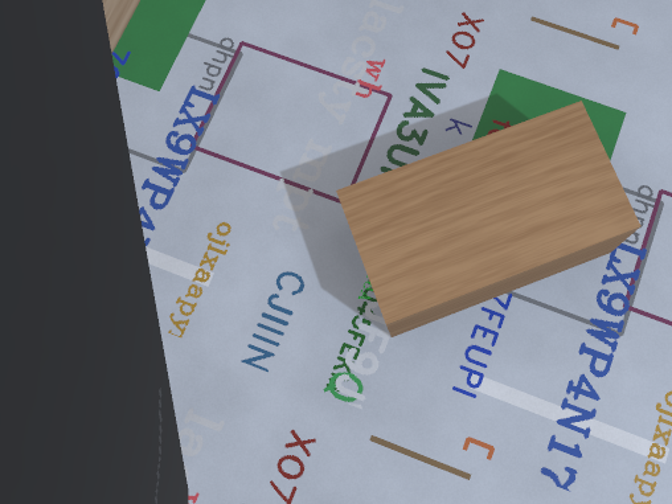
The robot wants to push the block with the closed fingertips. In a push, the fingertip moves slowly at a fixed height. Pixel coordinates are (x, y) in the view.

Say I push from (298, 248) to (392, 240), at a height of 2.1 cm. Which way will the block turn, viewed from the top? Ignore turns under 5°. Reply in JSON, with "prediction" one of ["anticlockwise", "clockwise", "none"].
{"prediction": "none"}
